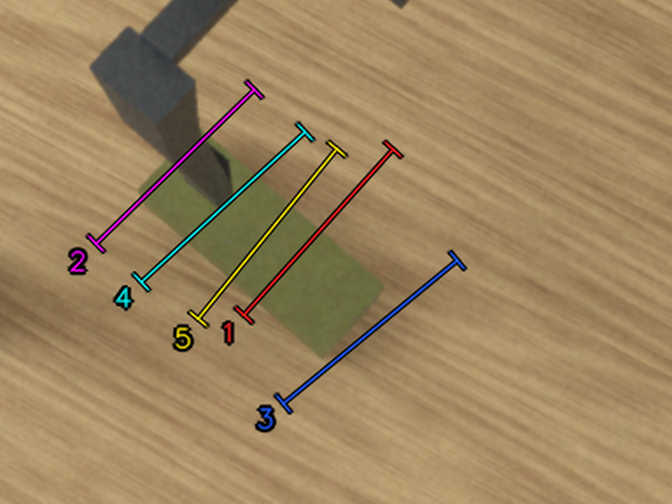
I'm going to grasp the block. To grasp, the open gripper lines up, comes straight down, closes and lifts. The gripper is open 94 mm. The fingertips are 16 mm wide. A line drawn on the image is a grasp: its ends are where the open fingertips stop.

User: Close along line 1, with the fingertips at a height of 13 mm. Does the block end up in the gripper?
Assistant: Yes
